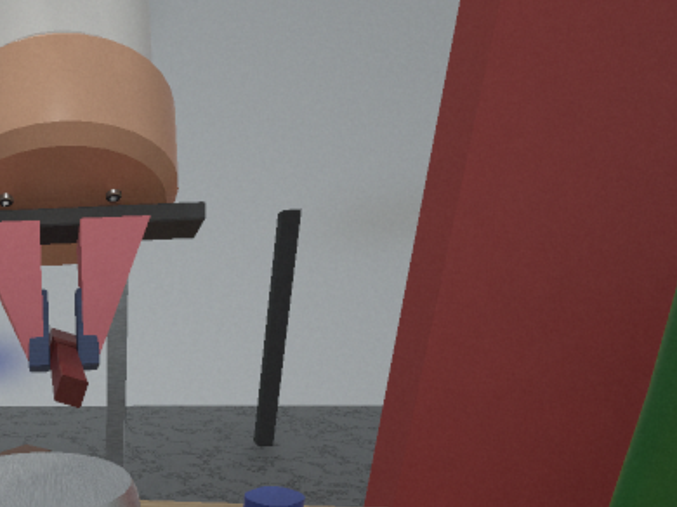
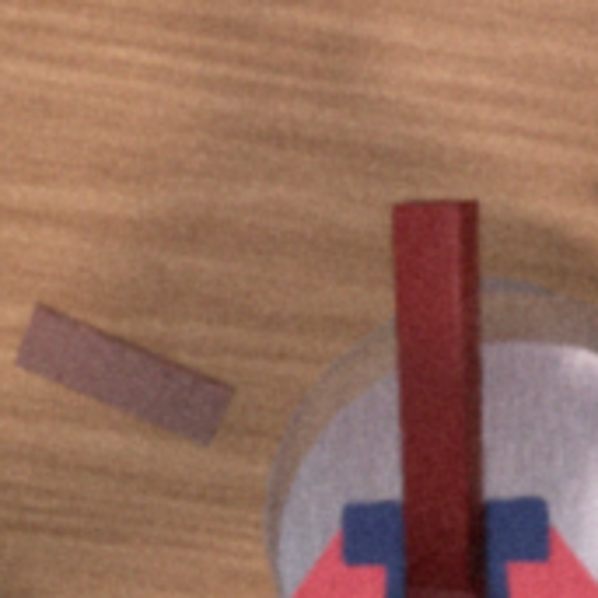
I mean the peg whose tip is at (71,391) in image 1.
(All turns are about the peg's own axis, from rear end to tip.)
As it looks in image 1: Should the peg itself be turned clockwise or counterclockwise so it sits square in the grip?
counterclockwise

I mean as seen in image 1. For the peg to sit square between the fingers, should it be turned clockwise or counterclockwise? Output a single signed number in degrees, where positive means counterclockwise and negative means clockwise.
19

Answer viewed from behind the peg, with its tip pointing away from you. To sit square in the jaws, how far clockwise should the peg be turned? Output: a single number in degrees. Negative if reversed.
19
